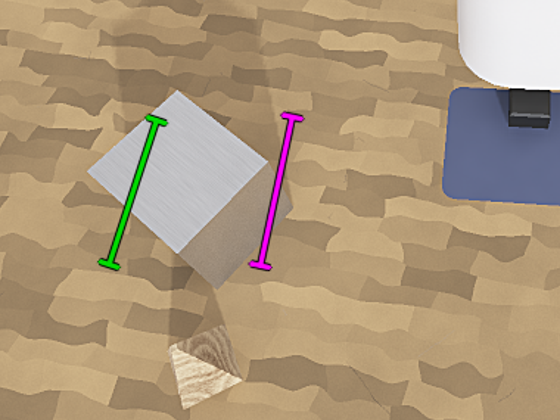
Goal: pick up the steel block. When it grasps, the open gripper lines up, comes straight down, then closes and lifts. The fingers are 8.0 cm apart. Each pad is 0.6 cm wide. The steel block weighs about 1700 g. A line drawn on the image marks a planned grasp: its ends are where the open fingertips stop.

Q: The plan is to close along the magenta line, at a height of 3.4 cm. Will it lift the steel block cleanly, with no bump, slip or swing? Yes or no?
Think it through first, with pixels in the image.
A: Open fingertips: (260, 265) and (292, 116)
Way in: clear.
The fingers overlap it by 2.5 cm from their tips.
They meet a corner or a slope.
That's too steep for friction to hold.
Answer: No
